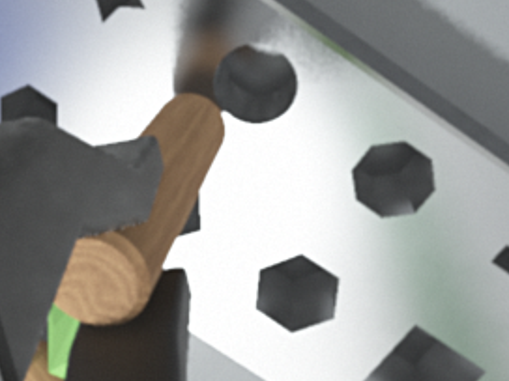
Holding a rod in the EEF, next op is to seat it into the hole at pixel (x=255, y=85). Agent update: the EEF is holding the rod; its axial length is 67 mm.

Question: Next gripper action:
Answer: Swing the rod's tail end 4.2 deg to the right and 2.8 deg nearer to the camera, pivoting on its tip. Shift the rod 12.0 mm to the right and 11.6 mm nearer to the camera. Then guide it straight in.
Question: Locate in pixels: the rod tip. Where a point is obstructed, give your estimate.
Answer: (191,126)
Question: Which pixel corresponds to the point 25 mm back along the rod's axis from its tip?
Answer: (164,168)
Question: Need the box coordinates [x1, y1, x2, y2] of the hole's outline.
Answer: [213, 43, 298, 125]
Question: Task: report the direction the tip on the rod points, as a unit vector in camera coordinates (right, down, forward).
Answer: [0.17, -0.28, 0.94]
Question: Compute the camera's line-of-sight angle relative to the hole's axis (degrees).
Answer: 16.4
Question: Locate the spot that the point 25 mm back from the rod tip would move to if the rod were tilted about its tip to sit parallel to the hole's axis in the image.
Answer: (174,166)
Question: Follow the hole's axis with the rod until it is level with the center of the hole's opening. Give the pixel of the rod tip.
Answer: (198,111)
